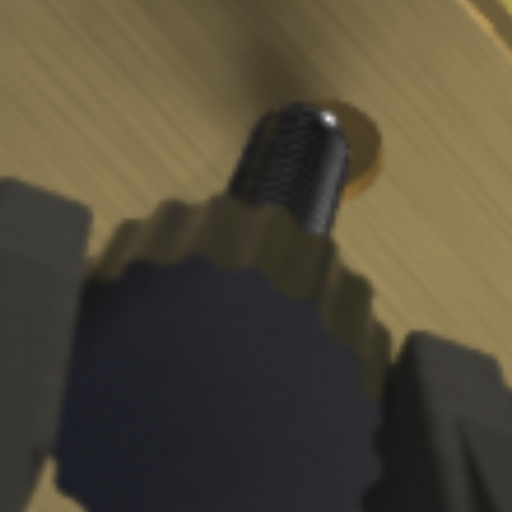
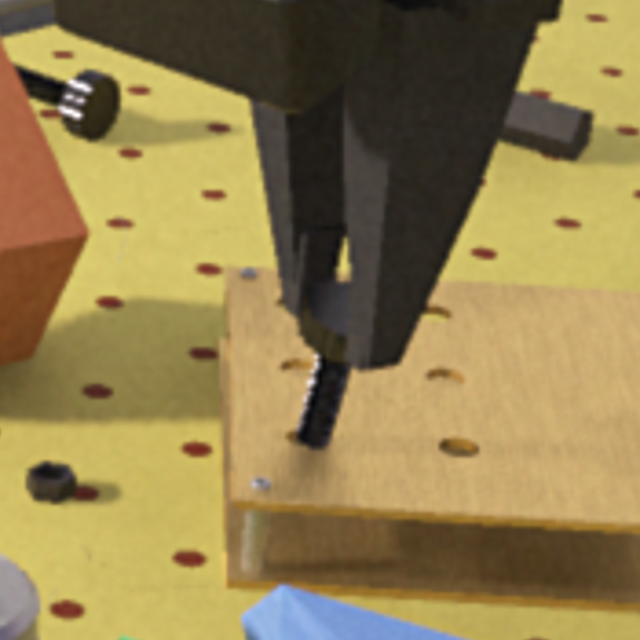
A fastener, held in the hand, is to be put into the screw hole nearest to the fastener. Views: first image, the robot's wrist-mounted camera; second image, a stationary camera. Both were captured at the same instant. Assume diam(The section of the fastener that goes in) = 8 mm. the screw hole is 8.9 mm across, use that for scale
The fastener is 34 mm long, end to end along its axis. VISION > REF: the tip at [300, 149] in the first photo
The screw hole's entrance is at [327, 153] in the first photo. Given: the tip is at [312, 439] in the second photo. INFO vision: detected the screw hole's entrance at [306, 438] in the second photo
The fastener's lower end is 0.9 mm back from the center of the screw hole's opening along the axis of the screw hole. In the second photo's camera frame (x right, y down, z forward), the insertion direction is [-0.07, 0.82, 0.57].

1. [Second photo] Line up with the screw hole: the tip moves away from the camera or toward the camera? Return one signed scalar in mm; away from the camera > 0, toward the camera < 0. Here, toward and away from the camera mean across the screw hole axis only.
2

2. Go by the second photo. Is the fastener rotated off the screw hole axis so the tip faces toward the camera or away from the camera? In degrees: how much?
9.7° away

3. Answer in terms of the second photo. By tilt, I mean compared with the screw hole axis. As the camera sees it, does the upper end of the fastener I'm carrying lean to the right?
Yes

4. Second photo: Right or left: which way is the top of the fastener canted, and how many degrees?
Right, 7.8 degrees
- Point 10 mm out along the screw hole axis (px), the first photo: [337, 223]
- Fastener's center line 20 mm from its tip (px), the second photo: [334, 364]
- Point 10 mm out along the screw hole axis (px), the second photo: [311, 396]
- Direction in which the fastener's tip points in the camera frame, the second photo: [-0.19, 0.69, 0.70]
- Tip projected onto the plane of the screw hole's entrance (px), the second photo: [311, 443]
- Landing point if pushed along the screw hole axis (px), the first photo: [300, 143]

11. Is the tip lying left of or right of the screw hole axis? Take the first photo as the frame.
Left

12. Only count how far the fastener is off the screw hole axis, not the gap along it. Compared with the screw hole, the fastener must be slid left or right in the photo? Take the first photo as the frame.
Right

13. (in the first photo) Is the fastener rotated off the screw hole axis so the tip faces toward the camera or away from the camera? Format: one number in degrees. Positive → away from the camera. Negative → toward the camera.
5.2

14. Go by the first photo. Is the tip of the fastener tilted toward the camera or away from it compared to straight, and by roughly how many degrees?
Away from the camera, 5.2°

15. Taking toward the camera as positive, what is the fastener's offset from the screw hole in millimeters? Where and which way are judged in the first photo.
1 mm
